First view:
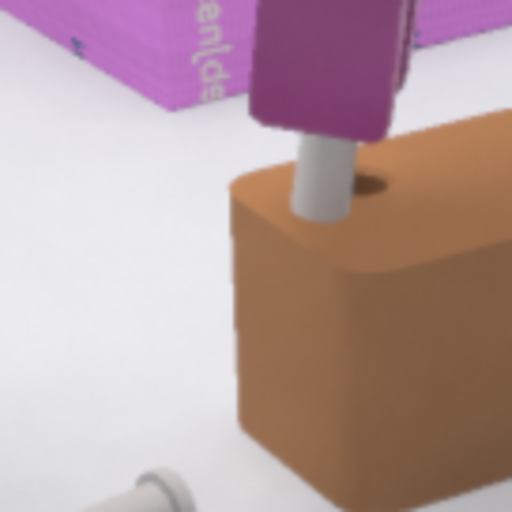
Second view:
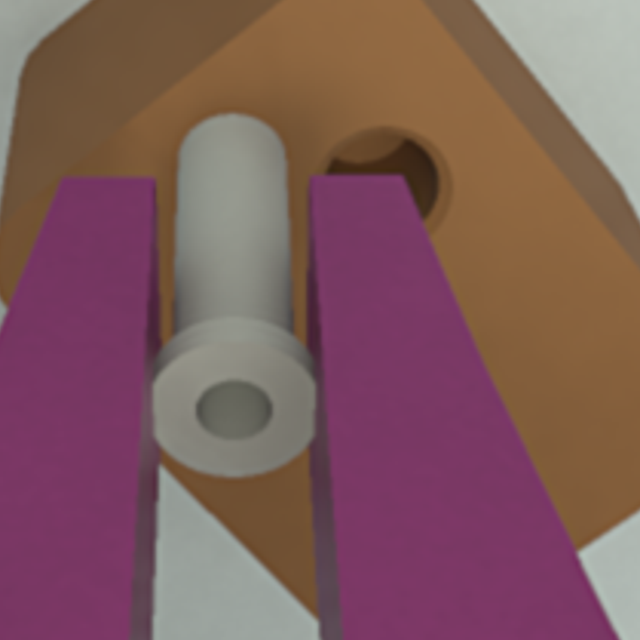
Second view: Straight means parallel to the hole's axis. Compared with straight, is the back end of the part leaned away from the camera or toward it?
Away from the camera

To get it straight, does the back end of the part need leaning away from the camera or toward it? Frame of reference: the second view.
Toward the camera

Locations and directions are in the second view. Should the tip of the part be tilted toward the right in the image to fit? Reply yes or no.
no

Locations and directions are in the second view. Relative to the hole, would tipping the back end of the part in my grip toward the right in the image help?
Yes

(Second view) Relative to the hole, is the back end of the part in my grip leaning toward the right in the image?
No

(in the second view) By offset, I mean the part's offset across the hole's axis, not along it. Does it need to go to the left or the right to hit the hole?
right

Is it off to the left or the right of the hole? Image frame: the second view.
left

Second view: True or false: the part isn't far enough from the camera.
True
